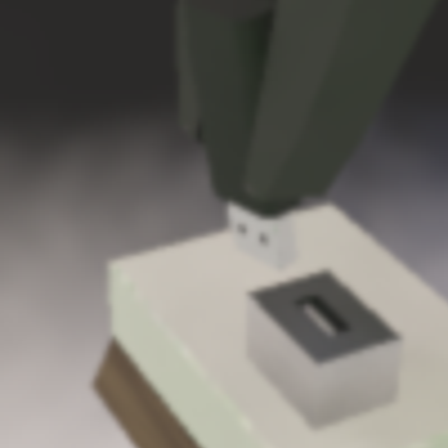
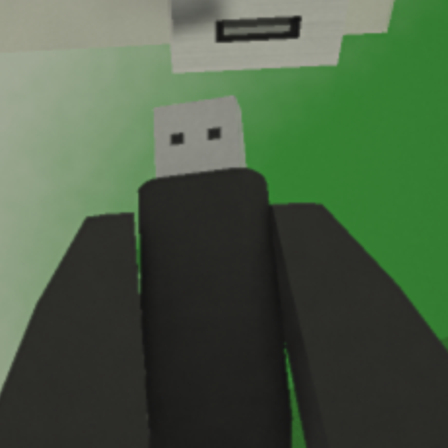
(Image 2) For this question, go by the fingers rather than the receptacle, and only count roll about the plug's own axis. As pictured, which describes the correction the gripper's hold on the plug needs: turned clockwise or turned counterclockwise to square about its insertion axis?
It needs to be turned clockwise.

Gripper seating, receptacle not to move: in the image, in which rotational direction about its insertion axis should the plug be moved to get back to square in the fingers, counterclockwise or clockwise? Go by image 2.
Clockwise

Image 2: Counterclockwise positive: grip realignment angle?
-14.7°

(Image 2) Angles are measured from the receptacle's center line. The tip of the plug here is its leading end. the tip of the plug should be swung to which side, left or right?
left

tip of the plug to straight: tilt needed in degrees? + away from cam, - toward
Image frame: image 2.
+9.9°

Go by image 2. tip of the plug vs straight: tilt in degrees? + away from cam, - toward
-9.9°

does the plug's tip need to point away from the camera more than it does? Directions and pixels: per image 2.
yes

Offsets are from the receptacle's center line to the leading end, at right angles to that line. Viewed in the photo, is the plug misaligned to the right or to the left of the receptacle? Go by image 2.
Left

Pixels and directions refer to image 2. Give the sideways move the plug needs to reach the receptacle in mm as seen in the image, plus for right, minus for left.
+10.2 mm

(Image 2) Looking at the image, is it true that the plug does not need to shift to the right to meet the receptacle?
No

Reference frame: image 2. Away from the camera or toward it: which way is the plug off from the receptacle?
away

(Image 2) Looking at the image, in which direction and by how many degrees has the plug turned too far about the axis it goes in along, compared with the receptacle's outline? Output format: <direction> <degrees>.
counterclockwise 14.3

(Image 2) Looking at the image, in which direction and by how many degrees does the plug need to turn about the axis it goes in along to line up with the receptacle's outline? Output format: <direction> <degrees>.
clockwise 14.3
